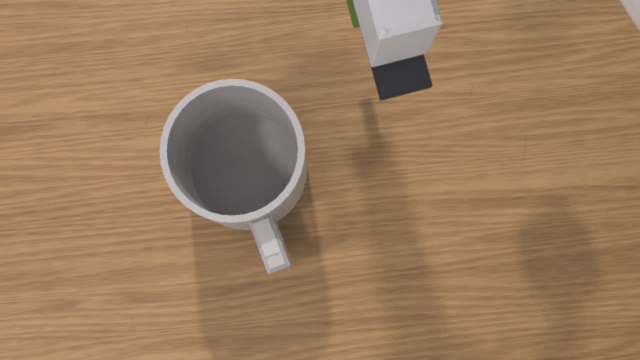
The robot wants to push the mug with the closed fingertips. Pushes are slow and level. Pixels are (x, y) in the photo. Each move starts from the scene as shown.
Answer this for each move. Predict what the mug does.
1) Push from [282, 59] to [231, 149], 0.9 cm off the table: It slides, and turns counterclockwise by about 25° (seen from above).
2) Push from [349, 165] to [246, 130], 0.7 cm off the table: It slides, and turns counterclockwise by about 45° (seen from above).
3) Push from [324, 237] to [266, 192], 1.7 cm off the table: It slides along with almost no turn.
